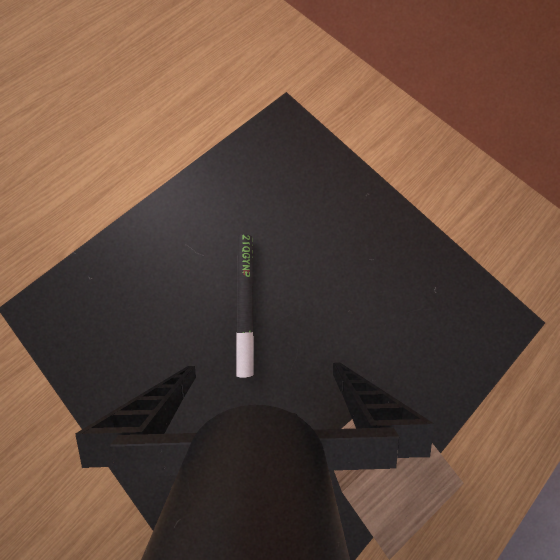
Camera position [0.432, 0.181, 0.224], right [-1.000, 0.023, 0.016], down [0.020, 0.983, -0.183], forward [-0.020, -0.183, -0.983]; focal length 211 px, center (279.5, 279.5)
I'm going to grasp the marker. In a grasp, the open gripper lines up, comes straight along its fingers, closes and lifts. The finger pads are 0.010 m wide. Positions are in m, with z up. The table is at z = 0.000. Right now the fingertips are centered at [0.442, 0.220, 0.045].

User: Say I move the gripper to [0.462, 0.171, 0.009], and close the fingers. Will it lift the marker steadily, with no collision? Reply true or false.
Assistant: true

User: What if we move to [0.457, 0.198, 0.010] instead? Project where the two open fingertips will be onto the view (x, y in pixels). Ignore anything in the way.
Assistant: [194, 339] and [307, 337]

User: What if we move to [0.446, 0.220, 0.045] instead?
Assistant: [190, 371] and [328, 368]
